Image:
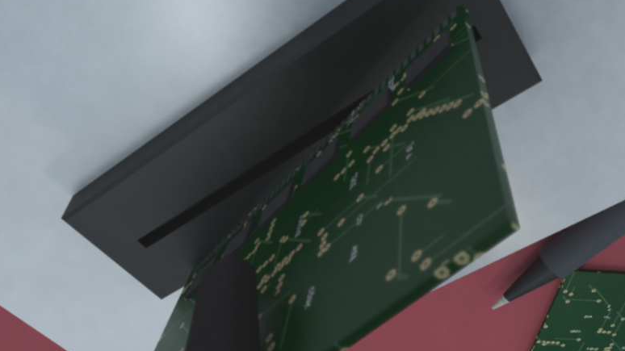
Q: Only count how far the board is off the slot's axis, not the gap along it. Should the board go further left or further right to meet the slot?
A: left
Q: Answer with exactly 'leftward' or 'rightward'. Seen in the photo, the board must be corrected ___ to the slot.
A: leftward
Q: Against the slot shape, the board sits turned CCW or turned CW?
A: CCW
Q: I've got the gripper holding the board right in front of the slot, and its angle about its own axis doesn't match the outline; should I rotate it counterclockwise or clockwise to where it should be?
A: Rotate it 14° clockwise.
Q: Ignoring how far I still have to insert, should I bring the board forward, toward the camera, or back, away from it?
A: I should bring it forward.
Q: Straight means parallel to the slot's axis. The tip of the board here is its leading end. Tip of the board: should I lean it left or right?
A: Left.
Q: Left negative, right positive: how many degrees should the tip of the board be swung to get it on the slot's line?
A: -8°
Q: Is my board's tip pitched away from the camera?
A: Yes.
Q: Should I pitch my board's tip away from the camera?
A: No.
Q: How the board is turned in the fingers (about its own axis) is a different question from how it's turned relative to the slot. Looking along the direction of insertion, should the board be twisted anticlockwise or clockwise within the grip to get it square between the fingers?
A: clockwise
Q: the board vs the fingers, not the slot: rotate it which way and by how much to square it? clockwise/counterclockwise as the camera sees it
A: clockwise, 11°
